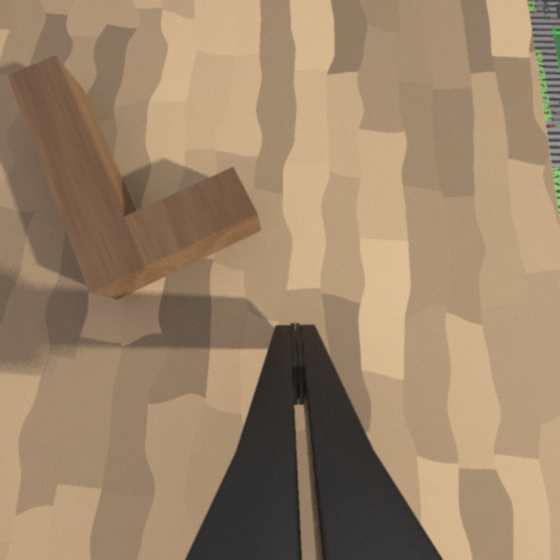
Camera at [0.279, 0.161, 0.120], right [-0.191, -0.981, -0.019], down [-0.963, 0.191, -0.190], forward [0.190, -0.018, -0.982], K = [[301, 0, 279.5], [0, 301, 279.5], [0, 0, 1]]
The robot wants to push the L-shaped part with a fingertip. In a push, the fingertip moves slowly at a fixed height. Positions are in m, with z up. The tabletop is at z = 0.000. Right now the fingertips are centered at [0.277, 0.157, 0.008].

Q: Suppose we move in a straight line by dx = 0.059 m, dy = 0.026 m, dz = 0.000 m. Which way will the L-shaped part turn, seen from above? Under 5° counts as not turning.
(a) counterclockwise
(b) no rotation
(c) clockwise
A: a

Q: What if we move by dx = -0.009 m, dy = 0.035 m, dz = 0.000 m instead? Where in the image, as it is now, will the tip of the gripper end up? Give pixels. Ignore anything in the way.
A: [203, 385]

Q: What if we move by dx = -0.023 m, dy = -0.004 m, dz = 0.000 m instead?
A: [320, 404]
